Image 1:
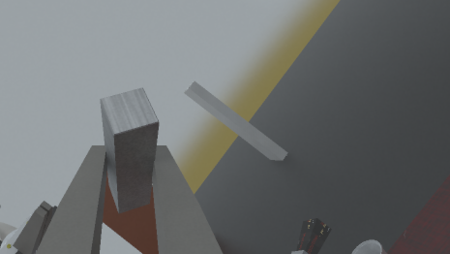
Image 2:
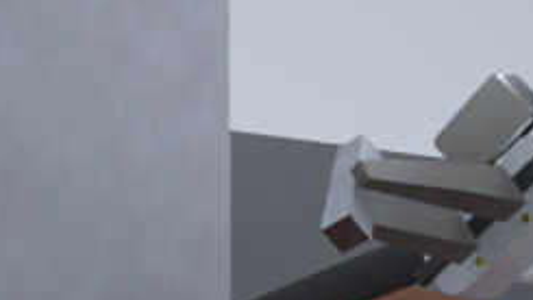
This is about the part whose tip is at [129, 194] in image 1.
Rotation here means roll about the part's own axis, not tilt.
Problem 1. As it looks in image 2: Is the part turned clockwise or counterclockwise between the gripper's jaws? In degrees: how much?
19° clockwise
